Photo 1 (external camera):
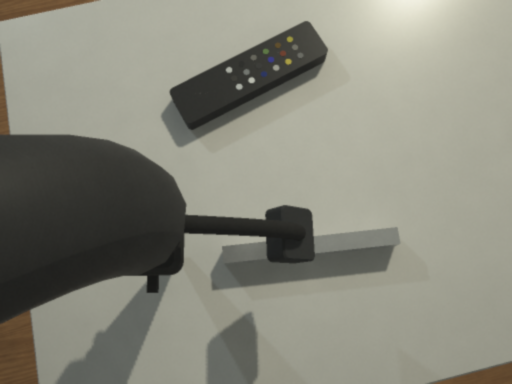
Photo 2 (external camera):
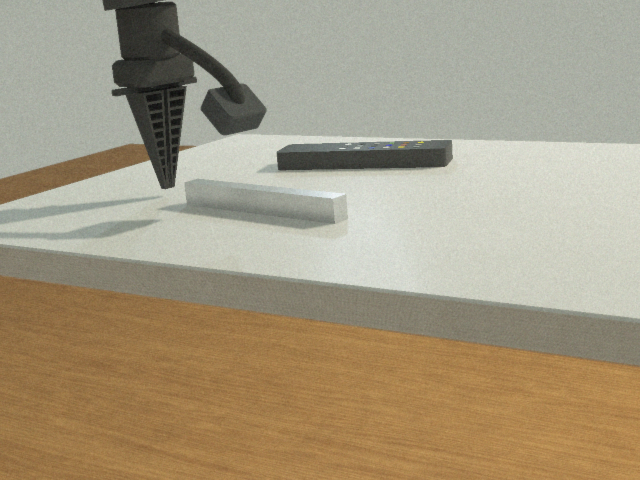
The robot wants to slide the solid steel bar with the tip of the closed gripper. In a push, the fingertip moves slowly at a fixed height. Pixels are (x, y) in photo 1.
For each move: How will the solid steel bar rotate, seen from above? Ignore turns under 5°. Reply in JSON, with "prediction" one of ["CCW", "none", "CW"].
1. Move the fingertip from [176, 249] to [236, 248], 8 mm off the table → {"prediction": "none"}
